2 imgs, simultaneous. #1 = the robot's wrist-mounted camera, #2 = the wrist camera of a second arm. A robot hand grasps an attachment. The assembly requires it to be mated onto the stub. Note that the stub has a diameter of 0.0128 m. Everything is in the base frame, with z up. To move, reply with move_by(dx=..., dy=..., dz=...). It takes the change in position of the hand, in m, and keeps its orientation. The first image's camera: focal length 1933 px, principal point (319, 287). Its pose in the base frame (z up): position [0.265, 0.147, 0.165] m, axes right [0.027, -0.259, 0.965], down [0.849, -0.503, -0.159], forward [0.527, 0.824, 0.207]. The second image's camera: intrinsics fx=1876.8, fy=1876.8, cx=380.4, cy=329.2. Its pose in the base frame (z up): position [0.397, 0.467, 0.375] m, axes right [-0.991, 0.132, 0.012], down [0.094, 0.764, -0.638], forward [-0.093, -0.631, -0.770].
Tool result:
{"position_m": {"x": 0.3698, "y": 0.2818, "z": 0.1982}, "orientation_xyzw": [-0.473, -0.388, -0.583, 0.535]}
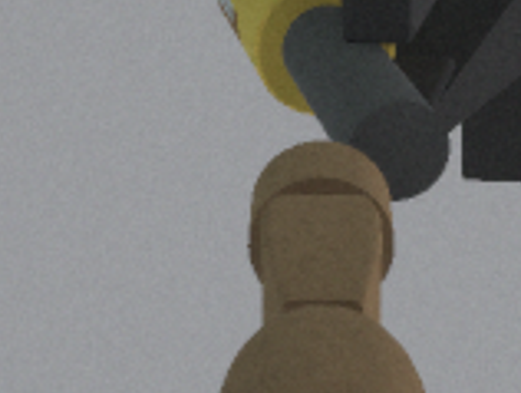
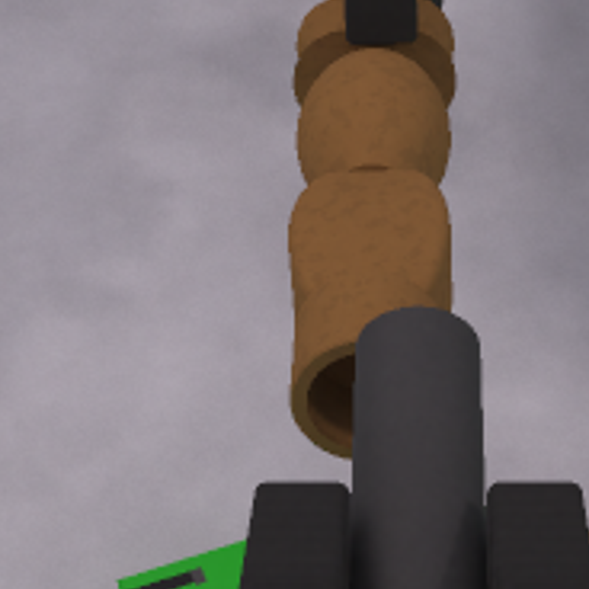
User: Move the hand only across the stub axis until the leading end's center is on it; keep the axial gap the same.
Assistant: move_by(dx=-0.0051, dy=0.0001, dz=0.0104)
